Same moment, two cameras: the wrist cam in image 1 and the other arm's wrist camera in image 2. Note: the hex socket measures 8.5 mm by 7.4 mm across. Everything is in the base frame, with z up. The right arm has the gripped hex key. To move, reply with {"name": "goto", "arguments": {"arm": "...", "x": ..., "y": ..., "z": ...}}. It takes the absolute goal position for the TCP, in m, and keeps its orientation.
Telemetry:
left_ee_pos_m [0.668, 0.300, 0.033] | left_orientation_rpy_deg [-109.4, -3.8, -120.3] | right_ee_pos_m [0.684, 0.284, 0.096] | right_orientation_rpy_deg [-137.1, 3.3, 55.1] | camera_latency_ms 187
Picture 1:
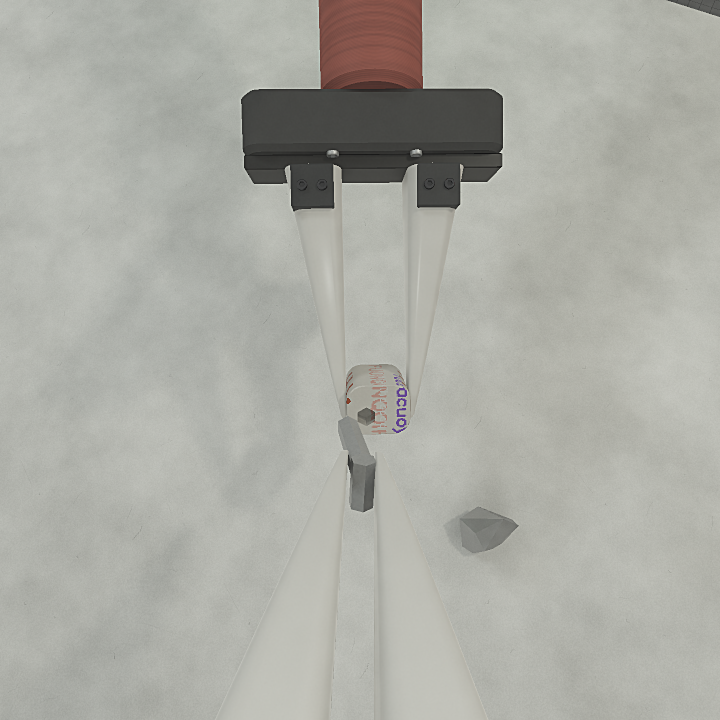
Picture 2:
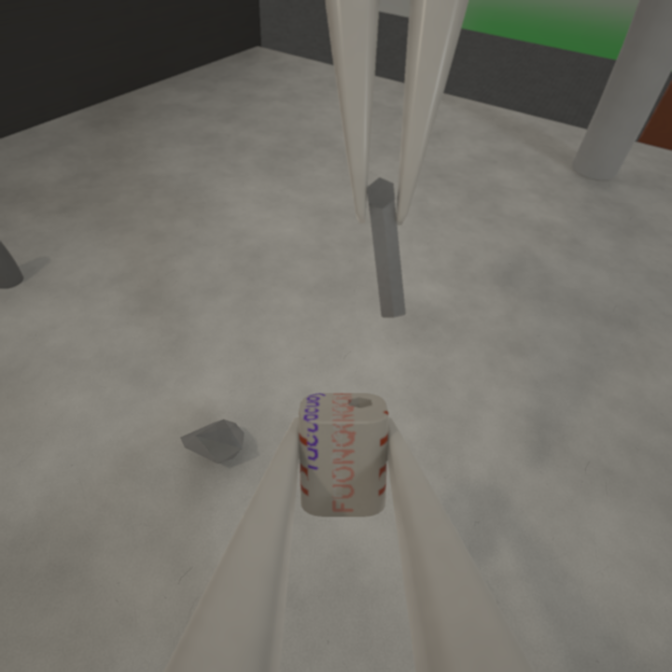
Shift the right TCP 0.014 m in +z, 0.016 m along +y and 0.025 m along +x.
{"name": "goto", "arguments": {"arm": "right", "x": 0.709, "y": 0.300, "z": 0.110}}
